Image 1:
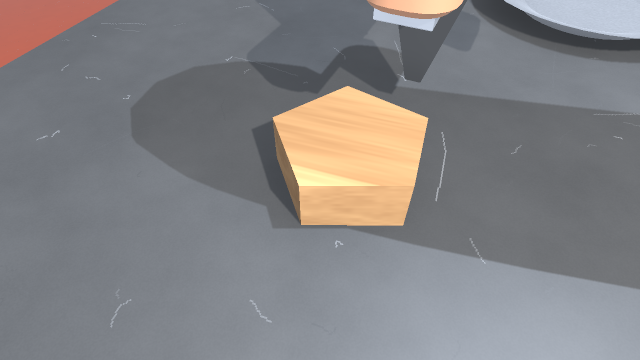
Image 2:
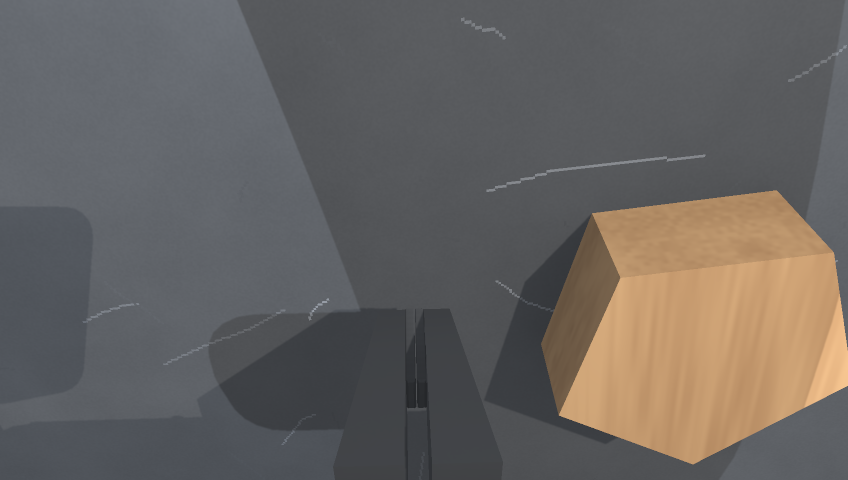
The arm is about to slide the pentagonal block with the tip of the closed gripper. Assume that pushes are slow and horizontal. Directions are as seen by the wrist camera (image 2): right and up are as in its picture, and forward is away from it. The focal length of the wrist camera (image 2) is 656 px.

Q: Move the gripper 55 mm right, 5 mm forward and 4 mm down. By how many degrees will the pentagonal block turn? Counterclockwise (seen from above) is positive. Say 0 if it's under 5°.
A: 0

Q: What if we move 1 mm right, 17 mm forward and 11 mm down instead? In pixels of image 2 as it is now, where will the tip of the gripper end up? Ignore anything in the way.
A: (420, 355)

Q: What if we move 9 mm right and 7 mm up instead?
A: (453, 292)

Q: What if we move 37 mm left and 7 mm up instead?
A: (264, 293)

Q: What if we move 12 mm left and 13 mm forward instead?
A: (368, 314)
